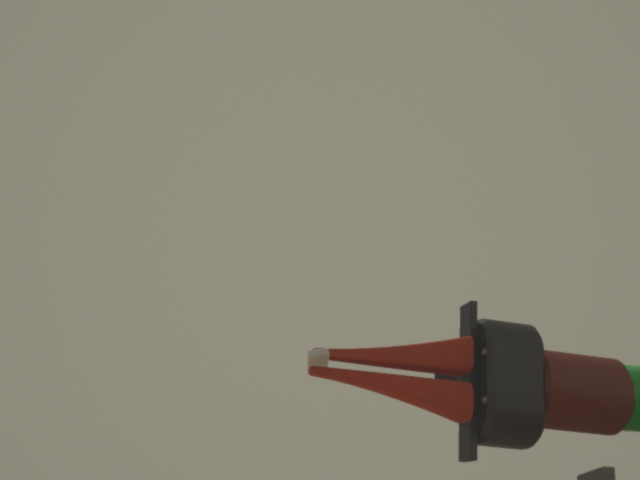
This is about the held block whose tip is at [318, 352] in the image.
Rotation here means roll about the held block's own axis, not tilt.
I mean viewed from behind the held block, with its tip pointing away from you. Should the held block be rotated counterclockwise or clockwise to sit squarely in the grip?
Counterclockwise

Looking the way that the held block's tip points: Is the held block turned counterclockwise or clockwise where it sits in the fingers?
Clockwise

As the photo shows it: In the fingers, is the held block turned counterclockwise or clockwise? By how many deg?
Counterclockwise, 10.9°

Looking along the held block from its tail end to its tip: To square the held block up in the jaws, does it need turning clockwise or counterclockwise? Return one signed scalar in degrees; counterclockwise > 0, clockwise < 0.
10.9
